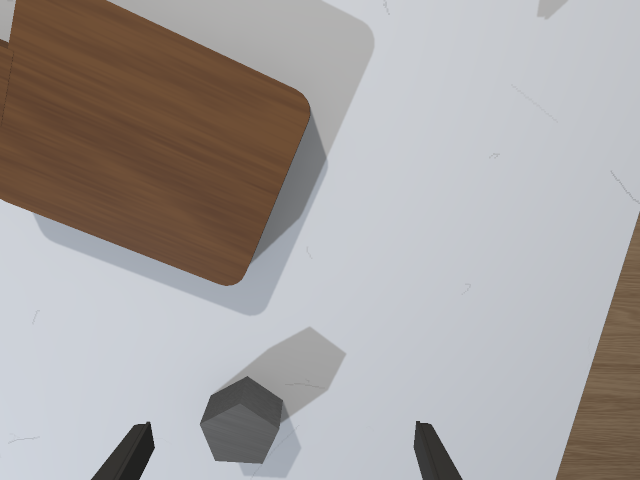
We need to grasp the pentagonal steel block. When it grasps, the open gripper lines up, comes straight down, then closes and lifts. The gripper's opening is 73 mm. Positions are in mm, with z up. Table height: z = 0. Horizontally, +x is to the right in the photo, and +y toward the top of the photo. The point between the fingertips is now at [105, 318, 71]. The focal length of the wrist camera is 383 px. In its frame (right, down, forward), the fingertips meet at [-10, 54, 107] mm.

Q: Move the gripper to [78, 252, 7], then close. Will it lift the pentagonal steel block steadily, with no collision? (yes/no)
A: yes
